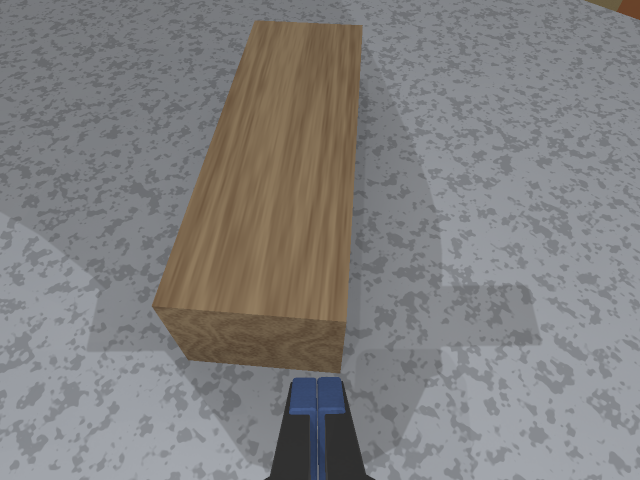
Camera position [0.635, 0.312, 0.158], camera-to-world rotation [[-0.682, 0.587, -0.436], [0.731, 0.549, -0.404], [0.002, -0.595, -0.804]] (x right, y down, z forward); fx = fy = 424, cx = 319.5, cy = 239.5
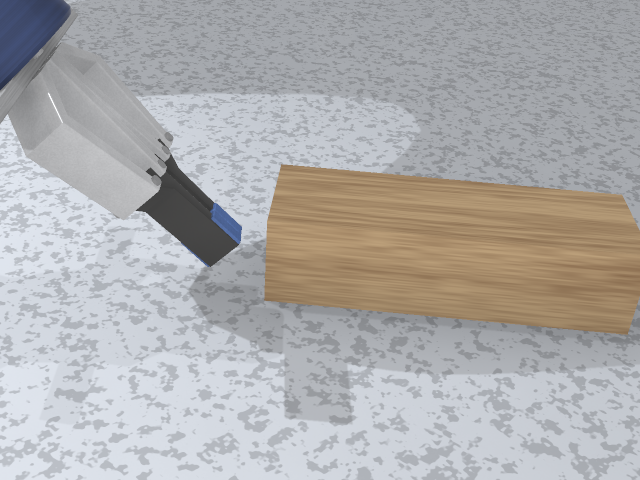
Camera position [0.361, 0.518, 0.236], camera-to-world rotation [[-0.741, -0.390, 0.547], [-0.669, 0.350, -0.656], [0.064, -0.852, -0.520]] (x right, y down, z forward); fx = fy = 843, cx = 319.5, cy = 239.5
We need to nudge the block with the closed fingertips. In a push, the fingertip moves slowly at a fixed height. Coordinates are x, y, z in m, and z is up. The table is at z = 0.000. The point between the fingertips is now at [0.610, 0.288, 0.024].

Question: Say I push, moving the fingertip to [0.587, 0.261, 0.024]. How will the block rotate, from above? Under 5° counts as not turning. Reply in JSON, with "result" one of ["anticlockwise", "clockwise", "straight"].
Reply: {"result": "straight"}

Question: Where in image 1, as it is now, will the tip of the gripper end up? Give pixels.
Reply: [305, 305]

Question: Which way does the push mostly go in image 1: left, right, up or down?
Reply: up

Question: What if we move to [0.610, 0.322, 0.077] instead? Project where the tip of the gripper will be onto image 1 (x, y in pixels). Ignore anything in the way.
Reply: [461, 466]
